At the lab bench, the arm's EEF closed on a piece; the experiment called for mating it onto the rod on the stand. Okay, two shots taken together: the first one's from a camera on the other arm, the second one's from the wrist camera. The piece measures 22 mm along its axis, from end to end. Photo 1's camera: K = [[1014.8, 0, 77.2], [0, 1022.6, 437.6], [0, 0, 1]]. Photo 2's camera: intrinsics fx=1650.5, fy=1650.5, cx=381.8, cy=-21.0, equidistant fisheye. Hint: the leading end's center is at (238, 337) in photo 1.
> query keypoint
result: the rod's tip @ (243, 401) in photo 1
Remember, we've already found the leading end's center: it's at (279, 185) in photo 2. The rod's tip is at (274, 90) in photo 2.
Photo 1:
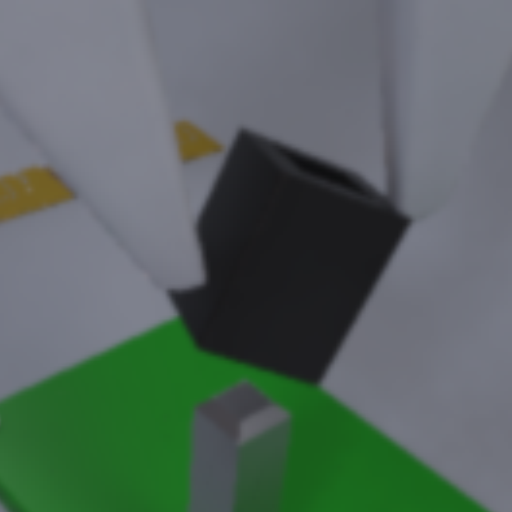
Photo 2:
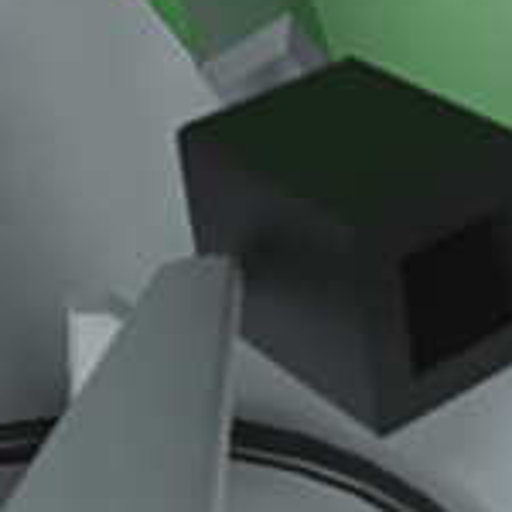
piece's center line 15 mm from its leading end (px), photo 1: (296, 225)
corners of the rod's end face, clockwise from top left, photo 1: (213, 398), (245, 381), (273, 403), (241, 421)
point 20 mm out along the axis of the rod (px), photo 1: (255, 272)
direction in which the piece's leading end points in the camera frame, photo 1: [-0.37, 0.81, 0.45]
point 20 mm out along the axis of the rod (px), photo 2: (320, 246)
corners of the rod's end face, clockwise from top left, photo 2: (228, 84), (285, 50), (319, 95), (262, 128)
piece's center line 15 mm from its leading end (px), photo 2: (401, 256)
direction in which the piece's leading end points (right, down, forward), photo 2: [-0.62, -0.24, 0.75]
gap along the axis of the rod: 0.0113 m
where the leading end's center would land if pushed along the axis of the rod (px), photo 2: (256, 100)
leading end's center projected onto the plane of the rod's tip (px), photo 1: (233, 406)
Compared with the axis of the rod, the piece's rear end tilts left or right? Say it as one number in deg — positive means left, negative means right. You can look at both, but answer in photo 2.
-27
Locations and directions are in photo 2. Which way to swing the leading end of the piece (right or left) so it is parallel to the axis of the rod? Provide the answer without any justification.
right
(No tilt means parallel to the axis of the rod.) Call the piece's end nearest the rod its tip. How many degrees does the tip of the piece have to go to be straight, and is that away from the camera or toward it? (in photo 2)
7°, toward the camera
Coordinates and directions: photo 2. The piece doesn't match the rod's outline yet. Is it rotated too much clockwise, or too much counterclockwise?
It's rotated too much clockwise.
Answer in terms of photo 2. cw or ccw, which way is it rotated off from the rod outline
cw
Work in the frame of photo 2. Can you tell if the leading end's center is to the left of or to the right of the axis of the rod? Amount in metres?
0.0017 m left
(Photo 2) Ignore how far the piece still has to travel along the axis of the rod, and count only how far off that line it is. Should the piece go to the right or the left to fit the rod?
It should go to the right.
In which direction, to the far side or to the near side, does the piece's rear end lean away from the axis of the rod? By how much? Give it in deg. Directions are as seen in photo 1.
19° to the far side
